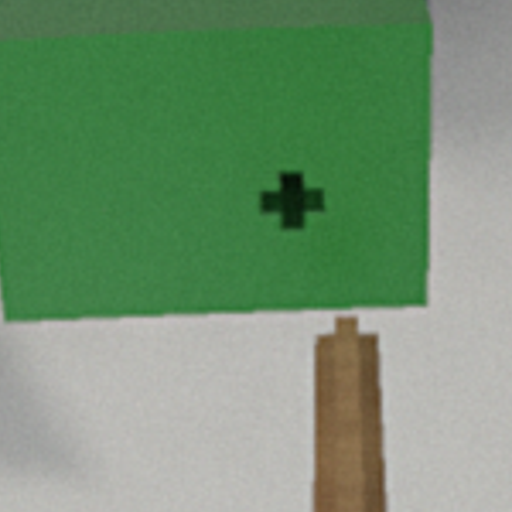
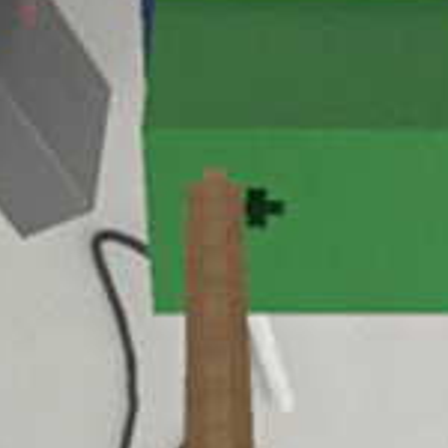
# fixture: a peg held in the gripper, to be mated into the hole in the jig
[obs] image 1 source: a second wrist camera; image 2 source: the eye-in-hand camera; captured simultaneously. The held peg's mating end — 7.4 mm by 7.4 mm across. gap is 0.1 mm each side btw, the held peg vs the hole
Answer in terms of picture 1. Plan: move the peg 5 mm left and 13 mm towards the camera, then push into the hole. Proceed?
Not yet. Swing the peg's back end 2° right and 4° towards the camera, pivoting on its leading end. Then make that move, and slide it straight in.
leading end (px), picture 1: (347, 342)
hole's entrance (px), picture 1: (293, 202)
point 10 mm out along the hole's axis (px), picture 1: (293, 239)
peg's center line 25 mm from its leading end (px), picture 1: (349, 479)
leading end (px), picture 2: (214, 191)
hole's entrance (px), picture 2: (256, 209)
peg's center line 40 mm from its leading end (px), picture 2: (218, 399)
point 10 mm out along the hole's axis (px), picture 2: (256, 254)
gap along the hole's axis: 12 mm
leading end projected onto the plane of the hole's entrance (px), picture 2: (216, 139)
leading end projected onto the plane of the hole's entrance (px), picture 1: (343, 296)

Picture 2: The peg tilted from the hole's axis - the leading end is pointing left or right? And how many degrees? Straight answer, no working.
left, 2°

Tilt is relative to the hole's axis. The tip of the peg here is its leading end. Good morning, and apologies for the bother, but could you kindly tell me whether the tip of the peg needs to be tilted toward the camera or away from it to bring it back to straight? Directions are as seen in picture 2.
Toward

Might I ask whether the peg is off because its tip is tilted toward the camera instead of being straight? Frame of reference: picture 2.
No
